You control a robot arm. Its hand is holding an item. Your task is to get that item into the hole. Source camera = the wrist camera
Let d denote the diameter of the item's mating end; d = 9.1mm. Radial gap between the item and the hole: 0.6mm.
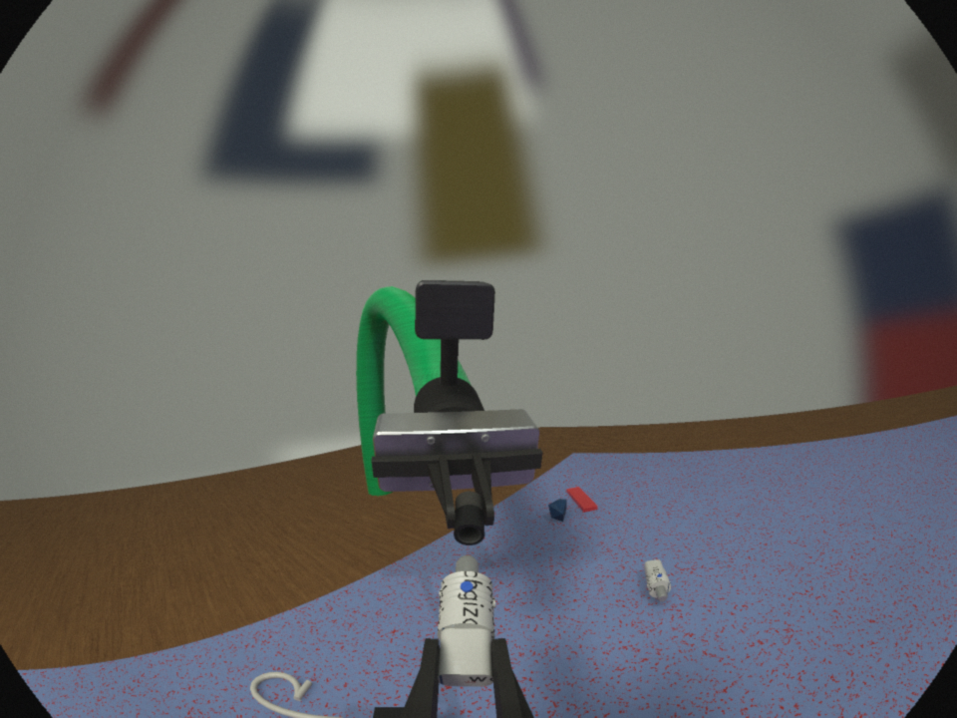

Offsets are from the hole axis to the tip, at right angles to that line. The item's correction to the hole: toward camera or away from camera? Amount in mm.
Away from camera, 10 mm.
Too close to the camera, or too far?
Too close.
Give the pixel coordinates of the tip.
(467, 560)
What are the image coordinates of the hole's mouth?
(469, 535)
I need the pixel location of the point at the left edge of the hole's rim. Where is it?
(458, 535)
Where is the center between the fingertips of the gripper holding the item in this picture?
(465, 645)
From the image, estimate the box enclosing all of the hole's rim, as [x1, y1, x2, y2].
[458, 527, 480, 542]
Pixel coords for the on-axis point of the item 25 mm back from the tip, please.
(466, 609)
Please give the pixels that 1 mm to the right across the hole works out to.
2.1
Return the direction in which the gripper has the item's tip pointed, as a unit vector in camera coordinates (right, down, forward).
[-0.01, -0.27, 0.96]
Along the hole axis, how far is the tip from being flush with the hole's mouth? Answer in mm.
26 mm
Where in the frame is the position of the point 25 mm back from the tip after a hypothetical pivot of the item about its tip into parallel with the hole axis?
(467, 609)
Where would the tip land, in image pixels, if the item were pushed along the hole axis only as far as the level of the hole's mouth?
(467, 519)
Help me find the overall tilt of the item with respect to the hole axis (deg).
1 degree
